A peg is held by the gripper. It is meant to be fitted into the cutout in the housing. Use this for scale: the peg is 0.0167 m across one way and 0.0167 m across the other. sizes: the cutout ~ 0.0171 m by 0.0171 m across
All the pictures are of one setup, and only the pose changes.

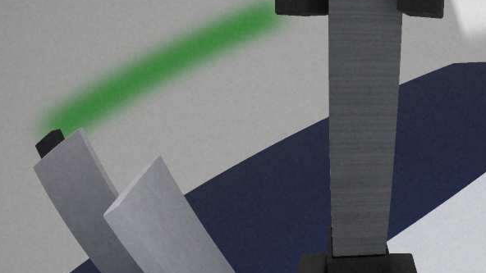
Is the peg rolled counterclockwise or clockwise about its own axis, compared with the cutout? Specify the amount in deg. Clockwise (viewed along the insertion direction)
0°
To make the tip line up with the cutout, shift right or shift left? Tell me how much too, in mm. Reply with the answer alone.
0 mm
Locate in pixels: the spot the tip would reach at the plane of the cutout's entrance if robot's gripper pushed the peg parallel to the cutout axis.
(357, 241)

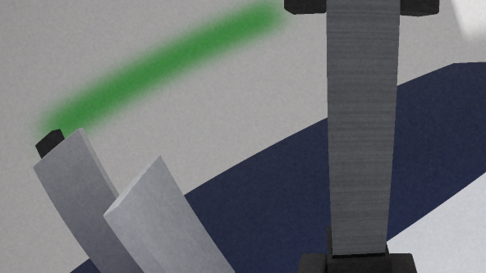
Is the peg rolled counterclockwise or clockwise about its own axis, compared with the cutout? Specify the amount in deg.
0°
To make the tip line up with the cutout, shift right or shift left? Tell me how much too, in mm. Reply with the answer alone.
0 mm
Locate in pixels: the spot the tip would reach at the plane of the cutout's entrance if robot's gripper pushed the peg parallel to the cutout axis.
(356, 241)

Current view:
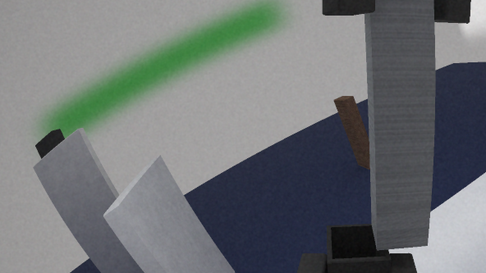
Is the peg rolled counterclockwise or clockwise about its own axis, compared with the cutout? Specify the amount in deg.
2° clockwise
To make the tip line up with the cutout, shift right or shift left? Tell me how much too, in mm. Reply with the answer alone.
14 mm left
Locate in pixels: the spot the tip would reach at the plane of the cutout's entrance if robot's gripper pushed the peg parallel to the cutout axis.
(397, 237)

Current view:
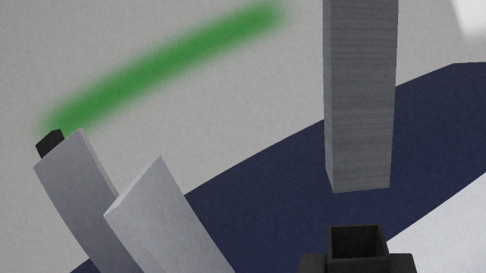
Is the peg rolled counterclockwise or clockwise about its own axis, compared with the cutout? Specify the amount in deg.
8° counterclockwise
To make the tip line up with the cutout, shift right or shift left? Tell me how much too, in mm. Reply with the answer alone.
1 mm right
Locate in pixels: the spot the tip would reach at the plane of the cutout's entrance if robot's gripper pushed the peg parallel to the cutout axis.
(355, 233)

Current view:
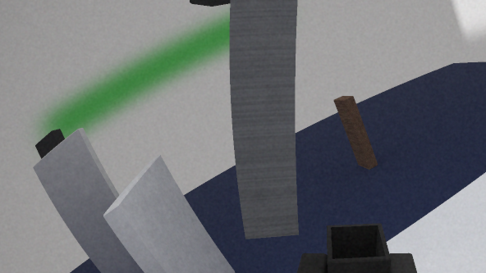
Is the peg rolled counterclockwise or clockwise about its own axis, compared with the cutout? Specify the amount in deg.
10° counterclockwise
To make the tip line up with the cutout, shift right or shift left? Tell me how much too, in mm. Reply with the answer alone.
28 mm right
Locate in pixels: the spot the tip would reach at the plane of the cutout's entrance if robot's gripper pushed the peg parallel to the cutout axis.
(274, 241)

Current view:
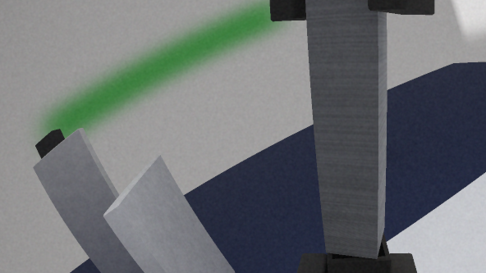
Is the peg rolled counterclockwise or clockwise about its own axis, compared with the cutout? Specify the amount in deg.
17° clockwise
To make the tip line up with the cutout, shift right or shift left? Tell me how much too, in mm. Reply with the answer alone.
0 mm
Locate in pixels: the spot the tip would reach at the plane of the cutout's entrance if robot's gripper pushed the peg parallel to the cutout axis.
(356, 241)

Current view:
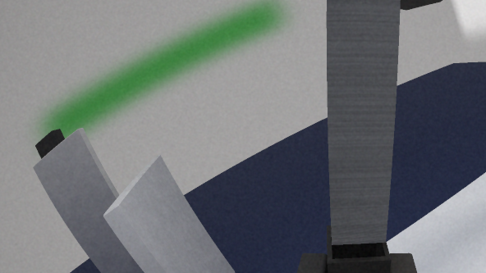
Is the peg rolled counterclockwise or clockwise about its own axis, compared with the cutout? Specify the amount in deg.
0°
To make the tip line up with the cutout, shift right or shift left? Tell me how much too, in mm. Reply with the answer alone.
0 mm
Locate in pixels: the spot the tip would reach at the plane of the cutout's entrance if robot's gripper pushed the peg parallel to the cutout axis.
(356, 240)

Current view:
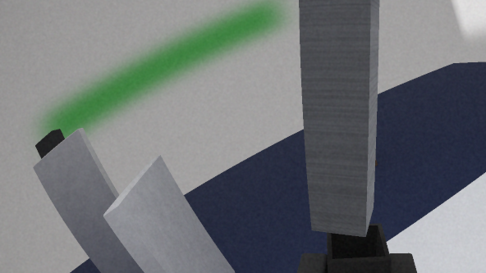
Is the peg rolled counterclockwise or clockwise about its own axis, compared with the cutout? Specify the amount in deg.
16° clockwise
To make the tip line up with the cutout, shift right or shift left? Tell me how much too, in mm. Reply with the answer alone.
4 mm right
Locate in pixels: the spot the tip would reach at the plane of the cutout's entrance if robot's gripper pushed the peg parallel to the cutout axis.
(344, 241)
